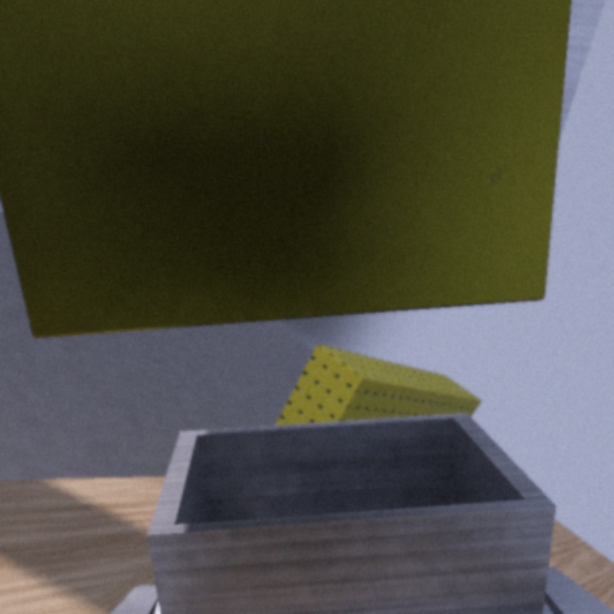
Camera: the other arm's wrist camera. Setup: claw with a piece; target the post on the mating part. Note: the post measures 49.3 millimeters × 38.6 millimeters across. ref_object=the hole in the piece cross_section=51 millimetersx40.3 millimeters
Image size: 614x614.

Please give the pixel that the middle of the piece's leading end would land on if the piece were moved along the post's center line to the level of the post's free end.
(294, 457)

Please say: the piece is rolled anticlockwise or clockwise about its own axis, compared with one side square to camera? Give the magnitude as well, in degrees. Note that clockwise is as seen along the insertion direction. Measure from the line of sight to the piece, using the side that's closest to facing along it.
Anticlockwise, 1.5 degrees

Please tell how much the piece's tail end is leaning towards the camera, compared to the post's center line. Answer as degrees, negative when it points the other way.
0.2

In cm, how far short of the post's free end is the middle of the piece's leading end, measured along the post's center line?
2.36 cm

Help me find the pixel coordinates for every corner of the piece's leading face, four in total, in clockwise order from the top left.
(33, 339), (113, 286), (443, 262), (544, 300)

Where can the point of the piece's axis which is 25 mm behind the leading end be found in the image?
(268, 72)

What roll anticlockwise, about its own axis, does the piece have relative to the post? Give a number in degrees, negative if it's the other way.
0.0

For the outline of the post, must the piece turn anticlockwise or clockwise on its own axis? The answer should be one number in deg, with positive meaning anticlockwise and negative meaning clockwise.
0.0

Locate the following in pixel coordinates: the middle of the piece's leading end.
(284, 292)

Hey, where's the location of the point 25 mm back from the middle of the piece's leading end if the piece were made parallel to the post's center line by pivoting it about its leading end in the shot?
(271, 71)

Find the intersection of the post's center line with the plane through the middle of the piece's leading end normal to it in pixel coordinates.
(331, 293)

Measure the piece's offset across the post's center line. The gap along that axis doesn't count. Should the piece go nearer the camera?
Yes

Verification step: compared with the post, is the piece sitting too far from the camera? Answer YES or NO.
YES

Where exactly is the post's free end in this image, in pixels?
(336, 462)

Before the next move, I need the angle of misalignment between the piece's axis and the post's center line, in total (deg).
0.8 degrees
